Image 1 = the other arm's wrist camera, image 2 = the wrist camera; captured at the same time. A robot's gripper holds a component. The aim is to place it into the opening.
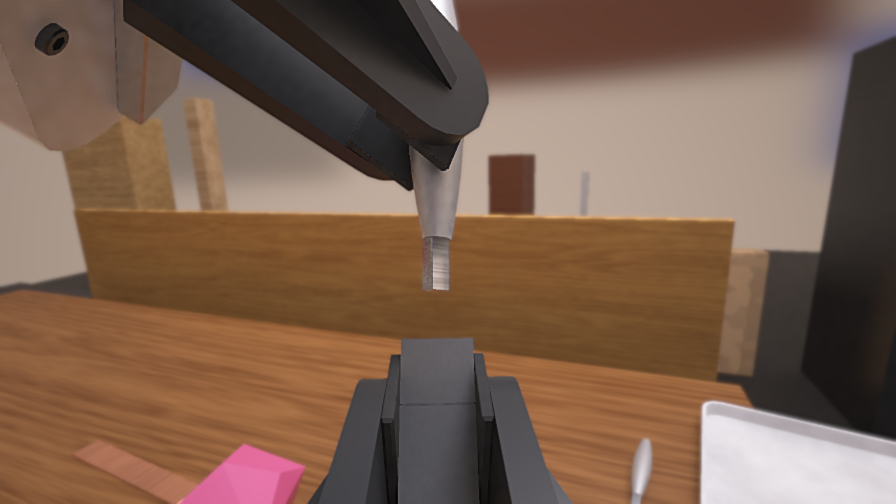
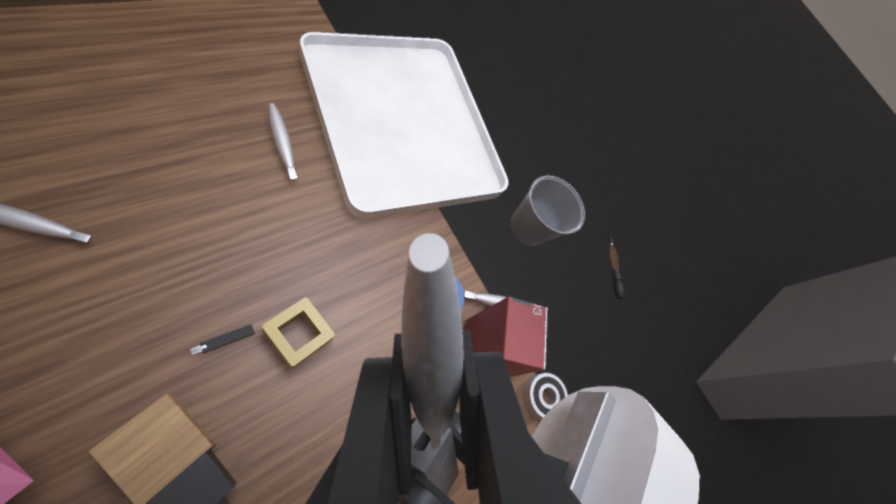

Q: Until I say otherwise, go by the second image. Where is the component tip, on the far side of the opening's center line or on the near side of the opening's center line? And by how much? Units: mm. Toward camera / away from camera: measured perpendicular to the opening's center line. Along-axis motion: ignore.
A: near side, 3.9 mm
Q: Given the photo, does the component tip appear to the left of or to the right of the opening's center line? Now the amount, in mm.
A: right, 3.4 mm
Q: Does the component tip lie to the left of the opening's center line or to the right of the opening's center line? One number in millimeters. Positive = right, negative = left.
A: 3.4
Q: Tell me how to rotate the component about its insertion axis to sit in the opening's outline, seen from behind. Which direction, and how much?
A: Clockwise, 32 degrees
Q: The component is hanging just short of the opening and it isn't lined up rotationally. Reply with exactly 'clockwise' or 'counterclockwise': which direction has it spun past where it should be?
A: counterclockwise
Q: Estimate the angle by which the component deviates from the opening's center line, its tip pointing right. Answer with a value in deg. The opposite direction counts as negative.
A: -3
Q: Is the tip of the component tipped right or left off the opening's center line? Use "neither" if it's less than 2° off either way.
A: left
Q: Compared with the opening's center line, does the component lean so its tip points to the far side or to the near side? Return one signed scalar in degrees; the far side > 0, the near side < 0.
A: 4
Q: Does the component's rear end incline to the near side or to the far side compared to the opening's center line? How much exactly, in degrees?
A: near side, 4°
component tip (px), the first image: [437, 290]
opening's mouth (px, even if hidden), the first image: [437, 342]
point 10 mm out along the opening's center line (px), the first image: [436, 291]
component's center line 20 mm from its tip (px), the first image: [436, 190]
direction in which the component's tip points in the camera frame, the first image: [0.01, 0.97, -0.25]
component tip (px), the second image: [436, 438]
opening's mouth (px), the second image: [423, 440]
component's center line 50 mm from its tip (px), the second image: [432, 346]
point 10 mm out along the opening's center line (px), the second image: [418, 427]
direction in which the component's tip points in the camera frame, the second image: [-0.01, 0.64, 0.77]
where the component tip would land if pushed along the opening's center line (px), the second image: [439, 450]
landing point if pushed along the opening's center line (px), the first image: [438, 338]
